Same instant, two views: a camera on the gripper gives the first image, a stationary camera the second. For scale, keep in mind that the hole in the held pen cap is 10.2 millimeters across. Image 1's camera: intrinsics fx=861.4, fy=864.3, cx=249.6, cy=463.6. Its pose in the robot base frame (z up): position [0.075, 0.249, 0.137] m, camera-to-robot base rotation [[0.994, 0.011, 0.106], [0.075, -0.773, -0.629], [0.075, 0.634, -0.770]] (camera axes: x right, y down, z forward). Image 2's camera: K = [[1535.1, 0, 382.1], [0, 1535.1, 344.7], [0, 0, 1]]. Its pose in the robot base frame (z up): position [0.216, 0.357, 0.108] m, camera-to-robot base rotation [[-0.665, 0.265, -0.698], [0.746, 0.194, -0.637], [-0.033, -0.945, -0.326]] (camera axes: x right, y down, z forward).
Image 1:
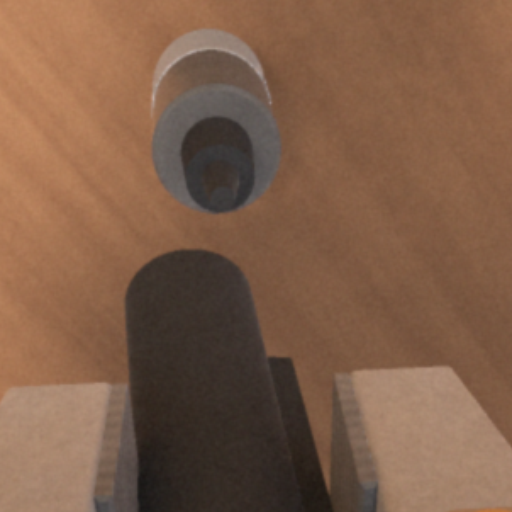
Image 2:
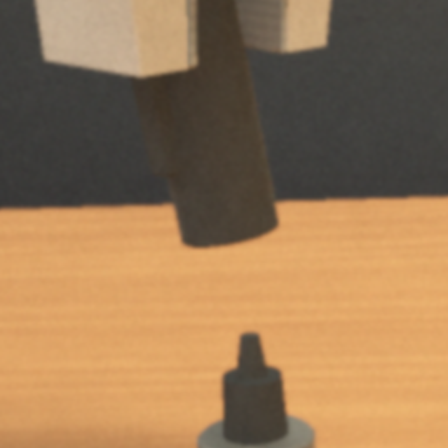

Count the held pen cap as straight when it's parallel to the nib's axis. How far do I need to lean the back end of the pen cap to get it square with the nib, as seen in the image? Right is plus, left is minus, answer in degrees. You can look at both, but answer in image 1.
-3°

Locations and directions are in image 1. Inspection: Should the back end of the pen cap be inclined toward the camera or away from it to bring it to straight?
The back end should be inclined 7° toward the camera.

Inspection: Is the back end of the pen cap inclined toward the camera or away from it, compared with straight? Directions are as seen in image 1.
The back end is inclined 7° away from the camera.

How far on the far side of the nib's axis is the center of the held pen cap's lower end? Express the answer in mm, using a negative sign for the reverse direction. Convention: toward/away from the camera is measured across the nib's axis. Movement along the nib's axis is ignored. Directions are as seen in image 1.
6.3

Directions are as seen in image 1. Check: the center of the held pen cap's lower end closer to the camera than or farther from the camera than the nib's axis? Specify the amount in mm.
Farther, 6.3 mm

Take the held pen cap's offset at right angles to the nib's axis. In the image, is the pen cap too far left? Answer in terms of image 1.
Yes
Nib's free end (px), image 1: [222, 198]
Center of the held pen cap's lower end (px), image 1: [188, 303]
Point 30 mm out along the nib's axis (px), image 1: [240, 335]
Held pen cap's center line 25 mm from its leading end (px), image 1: [214, 471]
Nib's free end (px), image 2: [249, 335]
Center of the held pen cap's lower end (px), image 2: [230, 234]
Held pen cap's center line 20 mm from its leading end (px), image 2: [201, 90]
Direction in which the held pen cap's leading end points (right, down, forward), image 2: [0.17, 0.94, 0.30]
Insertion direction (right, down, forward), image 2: [0.03, 0.94, 0.33]
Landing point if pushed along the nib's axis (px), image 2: [236, 318]
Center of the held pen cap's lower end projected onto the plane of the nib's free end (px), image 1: [186, 252]
